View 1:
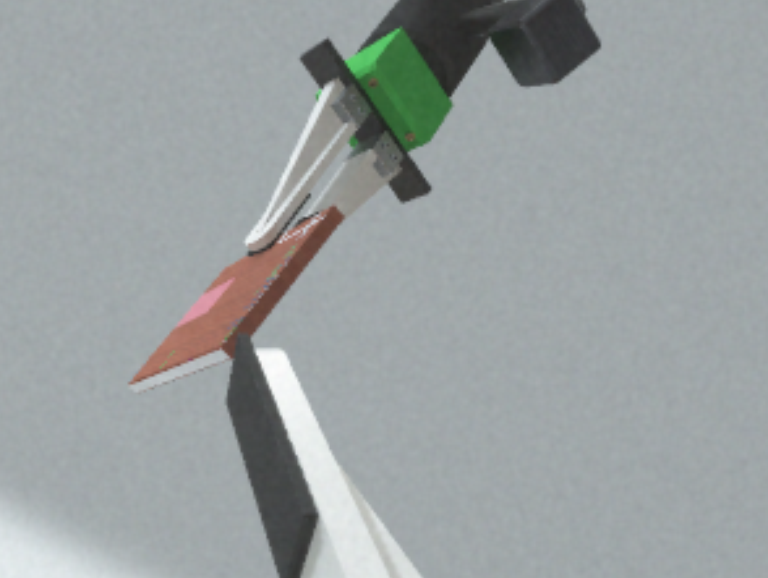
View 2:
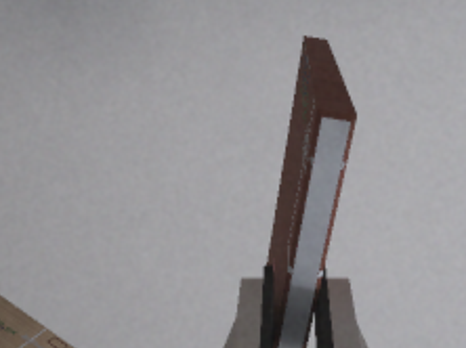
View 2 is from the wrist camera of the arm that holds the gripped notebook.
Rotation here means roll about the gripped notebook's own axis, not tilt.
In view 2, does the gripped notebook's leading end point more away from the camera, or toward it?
away

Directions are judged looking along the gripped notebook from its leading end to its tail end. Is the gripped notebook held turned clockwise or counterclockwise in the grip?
counterclockwise

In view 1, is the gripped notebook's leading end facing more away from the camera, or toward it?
toward
